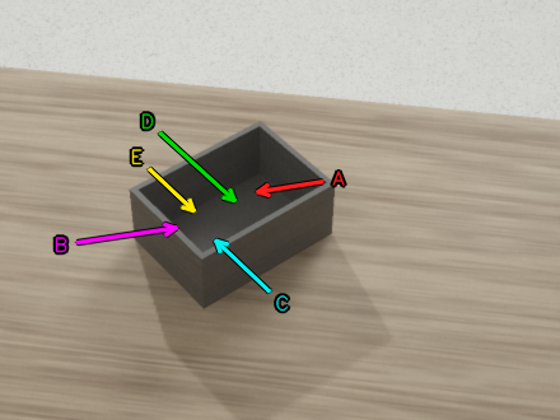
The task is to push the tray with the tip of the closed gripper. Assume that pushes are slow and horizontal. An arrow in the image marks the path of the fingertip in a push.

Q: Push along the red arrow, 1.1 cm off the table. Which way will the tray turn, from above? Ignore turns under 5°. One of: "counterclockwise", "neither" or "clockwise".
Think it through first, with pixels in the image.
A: The push goes from (322, 181) to (258, 191).
In the image, it goes mostly left.
The center of mass is at (233, 217). Projected to the push's height, it's at (233, 225).
The push's line passes above the center of mass.
Pushing left, above the center of mass, turns it counterclockwise.
Answer: counterclockwise
